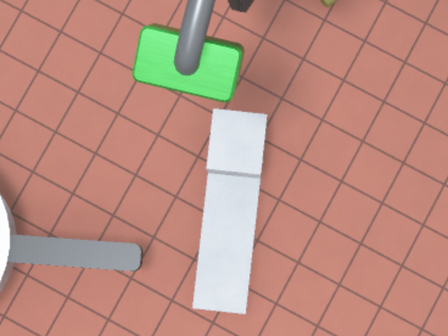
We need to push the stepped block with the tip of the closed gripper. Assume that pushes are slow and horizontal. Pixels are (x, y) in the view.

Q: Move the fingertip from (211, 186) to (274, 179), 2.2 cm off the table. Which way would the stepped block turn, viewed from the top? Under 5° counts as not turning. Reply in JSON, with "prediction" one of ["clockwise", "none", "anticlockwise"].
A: {"prediction": "none"}
